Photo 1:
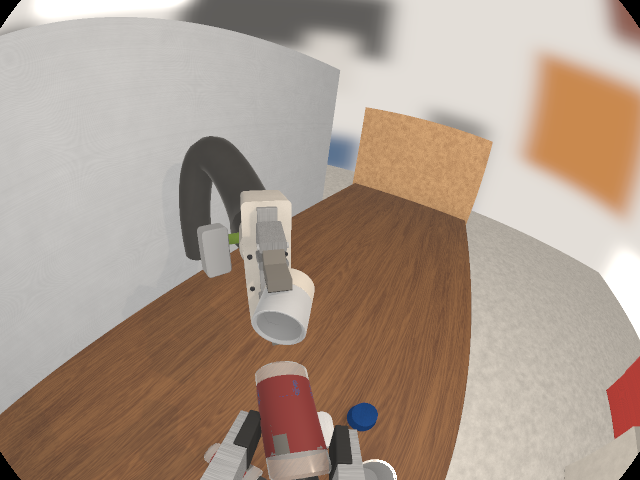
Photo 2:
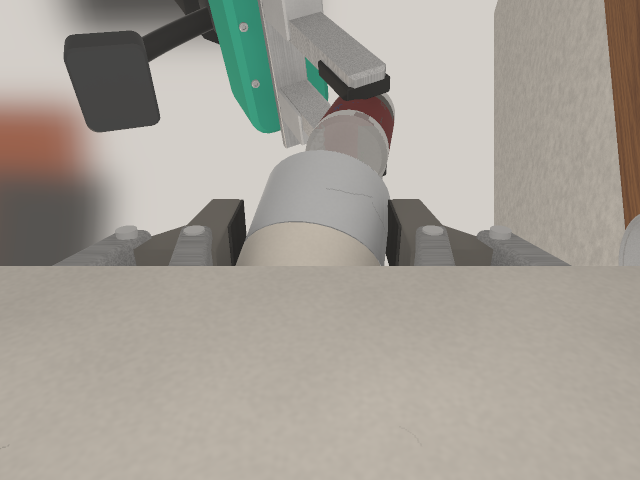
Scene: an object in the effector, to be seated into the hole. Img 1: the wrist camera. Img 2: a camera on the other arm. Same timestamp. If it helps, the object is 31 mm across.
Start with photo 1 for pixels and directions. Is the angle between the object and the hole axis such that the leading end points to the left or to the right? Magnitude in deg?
left, 20°
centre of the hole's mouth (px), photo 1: (278, 329)
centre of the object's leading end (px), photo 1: (280, 371)
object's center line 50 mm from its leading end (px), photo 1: (295, 450)
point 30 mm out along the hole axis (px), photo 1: (267, 366)
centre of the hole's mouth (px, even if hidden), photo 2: (327, 199)
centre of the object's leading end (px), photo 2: (345, 158)
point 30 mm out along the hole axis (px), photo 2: (341, 140)
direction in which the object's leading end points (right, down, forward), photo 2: [-0.18, 0.48, -0.86]
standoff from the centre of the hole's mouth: 31.2 mm
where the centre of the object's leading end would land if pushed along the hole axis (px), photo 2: (331, 219)
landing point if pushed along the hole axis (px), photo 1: (290, 332)
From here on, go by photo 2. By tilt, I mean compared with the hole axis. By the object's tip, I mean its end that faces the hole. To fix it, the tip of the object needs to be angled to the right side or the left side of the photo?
It needs to be angled to the right side.
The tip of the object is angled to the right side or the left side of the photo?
It is angled to the left side.
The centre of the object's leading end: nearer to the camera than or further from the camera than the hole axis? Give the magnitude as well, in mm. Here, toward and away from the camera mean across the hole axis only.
further, 8.3 mm
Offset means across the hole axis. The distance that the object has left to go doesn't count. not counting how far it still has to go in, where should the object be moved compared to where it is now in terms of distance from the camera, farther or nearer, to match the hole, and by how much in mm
nearer, 8.3 mm
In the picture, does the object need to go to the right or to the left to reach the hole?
It needs to go to the left.
